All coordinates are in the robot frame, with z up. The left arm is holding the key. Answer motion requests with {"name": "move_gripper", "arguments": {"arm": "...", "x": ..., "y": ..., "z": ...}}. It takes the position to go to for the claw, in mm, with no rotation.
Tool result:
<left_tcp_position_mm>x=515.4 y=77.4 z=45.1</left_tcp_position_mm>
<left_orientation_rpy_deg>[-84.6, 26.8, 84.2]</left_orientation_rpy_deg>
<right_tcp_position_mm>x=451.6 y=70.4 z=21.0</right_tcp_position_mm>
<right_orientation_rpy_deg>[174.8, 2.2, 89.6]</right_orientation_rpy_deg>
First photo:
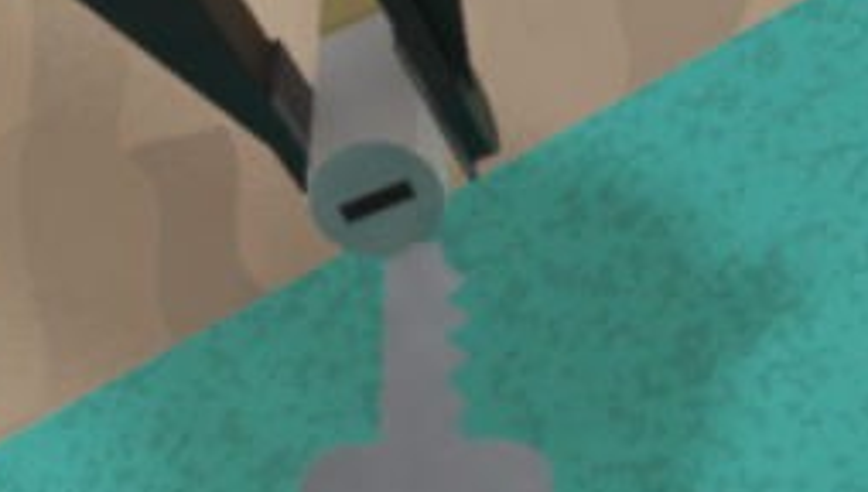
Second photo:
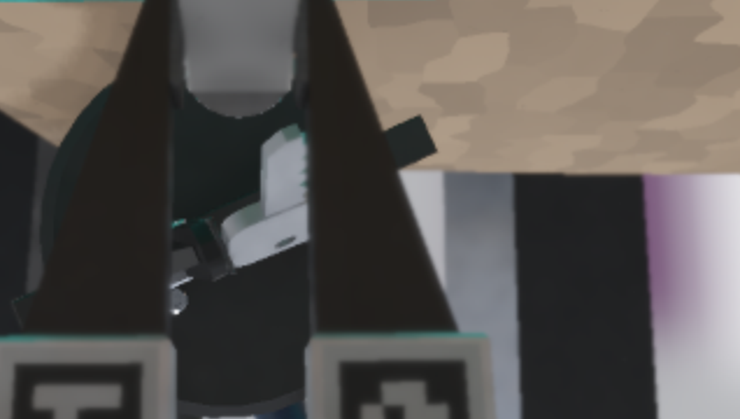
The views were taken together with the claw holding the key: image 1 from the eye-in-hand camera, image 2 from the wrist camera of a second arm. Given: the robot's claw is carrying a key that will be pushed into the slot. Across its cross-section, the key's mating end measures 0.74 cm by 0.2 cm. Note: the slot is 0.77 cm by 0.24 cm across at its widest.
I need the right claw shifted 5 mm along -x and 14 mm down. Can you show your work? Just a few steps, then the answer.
Now at x=451.6 y=70.4 z=21.0
Move by x=-5.0 y=0.0 z=-14.0
x: 451.6 - 5.0 = 446.6
y: 70.4 + 0.0 = 70.4
z: 21.0 - 14.0 = 7.0
Final answer: {"name": "move_gripper", "arguments": {"arm": "right", "x": 446.6, "y": 70.4, "z": 7.0}}
